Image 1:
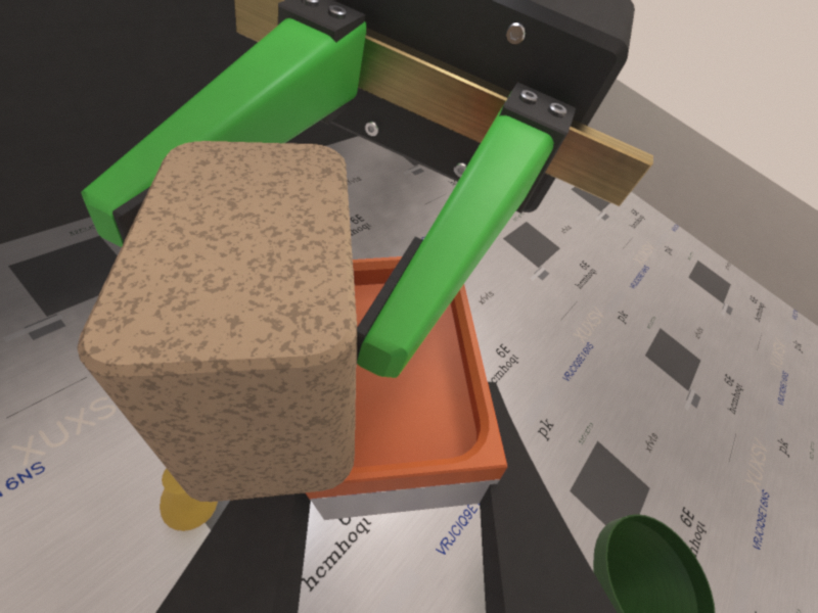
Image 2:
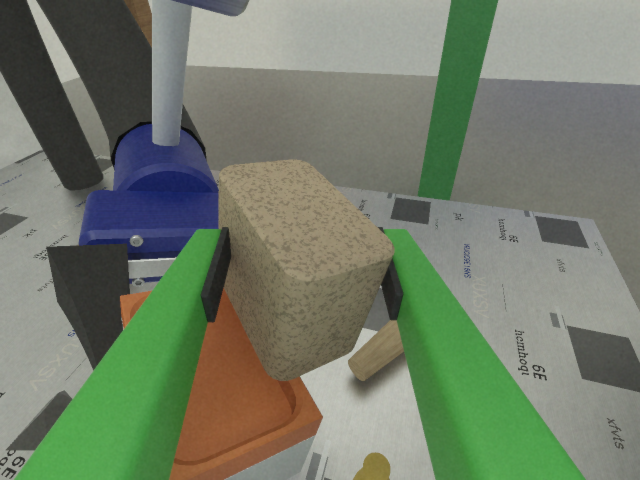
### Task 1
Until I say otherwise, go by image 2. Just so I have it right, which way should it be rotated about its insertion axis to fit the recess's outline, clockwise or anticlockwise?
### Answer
Clockwise
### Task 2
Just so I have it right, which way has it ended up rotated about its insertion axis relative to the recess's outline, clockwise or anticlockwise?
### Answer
Anticlockwise
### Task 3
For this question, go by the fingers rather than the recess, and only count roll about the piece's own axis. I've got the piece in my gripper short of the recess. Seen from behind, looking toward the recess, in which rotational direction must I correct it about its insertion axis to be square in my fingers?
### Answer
Clockwise
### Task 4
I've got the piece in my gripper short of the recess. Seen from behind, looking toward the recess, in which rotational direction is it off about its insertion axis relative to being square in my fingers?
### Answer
Counter-clockwise
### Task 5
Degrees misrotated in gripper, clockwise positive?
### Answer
-29°
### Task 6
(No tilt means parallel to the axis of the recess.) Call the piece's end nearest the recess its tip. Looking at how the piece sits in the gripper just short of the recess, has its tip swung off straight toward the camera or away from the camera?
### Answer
Its tip has swung 7° away from the camera.
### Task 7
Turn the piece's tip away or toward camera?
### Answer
toward
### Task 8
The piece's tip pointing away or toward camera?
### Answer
away
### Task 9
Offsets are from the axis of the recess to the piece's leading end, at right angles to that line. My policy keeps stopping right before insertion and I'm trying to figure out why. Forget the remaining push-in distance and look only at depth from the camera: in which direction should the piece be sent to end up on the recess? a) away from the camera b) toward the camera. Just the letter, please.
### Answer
b
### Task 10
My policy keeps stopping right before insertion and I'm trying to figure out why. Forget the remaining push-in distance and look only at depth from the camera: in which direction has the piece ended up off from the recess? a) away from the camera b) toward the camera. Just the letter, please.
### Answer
a
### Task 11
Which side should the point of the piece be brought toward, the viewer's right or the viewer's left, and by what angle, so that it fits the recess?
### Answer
The viewer's left, 3°
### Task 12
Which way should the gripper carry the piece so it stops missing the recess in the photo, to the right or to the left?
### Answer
It should carry it to the left.
